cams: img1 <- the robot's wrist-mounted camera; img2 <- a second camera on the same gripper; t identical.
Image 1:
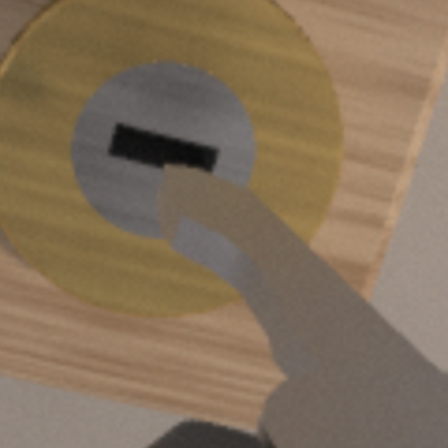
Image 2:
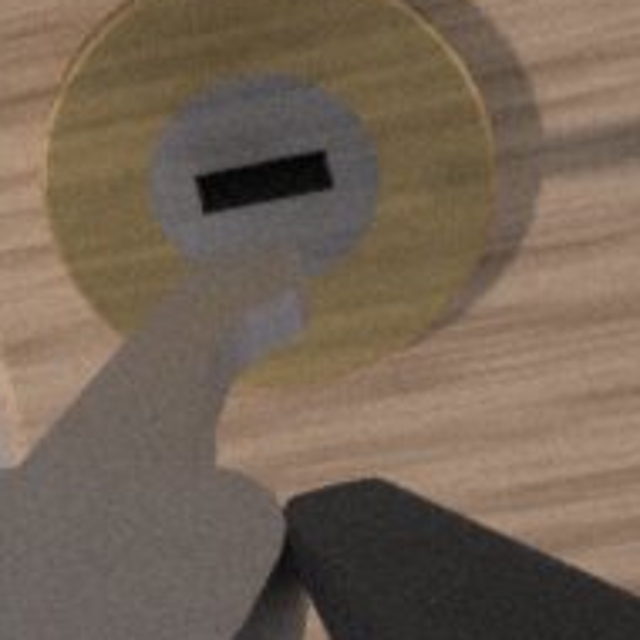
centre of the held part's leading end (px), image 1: [176, 182]
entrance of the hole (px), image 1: [163, 151]
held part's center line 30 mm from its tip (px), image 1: [394, 412]
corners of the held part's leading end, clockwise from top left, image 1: [165, 164], [196, 168], [188, 200], [156, 196]
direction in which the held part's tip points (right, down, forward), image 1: [-0.48, -0.33, 0.82]
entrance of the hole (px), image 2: [263, 182]
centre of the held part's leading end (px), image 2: [279, 256]
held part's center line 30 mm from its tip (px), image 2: [86, 516]
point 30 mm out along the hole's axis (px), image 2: [301, 372]
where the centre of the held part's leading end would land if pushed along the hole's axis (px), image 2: [267, 200]
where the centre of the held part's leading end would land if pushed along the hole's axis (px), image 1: [168, 137]
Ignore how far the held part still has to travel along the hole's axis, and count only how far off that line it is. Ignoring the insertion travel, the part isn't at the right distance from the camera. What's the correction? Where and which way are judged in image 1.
Move it farther from the camera.
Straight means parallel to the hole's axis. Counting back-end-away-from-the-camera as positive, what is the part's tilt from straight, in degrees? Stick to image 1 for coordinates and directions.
9 degrees
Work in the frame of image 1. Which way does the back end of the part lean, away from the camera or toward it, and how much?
Away from the camera, 9 degrees.
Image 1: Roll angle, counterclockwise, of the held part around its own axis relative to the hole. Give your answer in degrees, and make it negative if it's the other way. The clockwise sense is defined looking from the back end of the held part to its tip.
2
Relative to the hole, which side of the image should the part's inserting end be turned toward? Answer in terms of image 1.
Right
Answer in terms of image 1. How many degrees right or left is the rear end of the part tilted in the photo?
16° right.
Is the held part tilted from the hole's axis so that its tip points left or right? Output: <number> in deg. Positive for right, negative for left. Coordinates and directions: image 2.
19
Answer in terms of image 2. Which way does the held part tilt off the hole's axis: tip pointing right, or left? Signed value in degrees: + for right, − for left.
19
